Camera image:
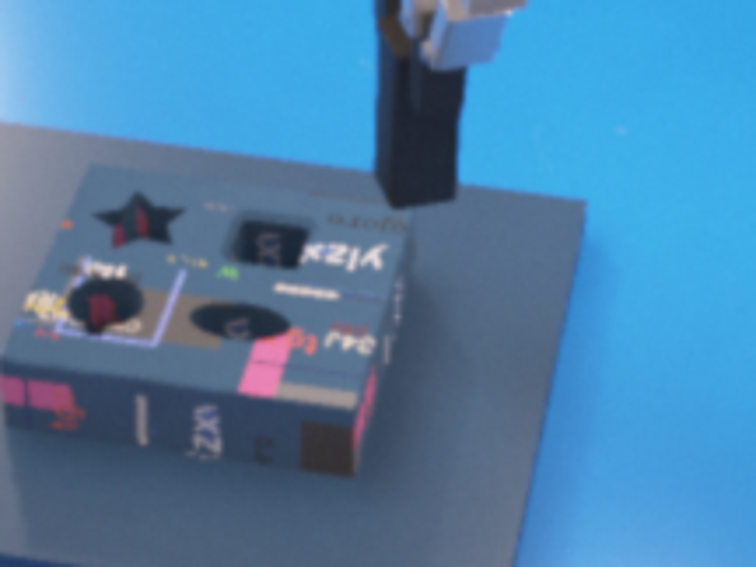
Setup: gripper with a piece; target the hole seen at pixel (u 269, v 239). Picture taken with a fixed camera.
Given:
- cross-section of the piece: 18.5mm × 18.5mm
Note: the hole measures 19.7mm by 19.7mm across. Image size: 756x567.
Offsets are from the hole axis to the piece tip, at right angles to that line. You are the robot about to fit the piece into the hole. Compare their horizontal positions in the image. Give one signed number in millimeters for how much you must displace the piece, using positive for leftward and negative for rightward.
+38.5 mm
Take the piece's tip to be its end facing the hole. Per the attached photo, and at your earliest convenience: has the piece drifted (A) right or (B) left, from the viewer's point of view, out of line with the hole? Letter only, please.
A
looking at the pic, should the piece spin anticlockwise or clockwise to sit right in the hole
clockwise
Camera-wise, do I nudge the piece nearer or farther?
farther
